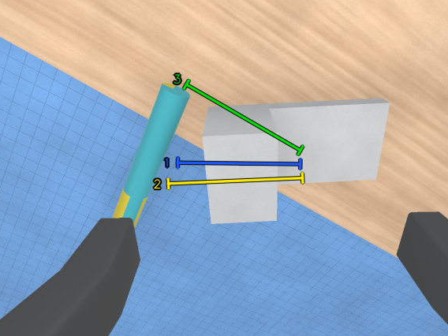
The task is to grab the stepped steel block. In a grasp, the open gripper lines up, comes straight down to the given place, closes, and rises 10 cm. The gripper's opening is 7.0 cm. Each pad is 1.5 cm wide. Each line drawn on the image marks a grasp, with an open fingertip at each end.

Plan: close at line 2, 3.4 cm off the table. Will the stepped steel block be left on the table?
No
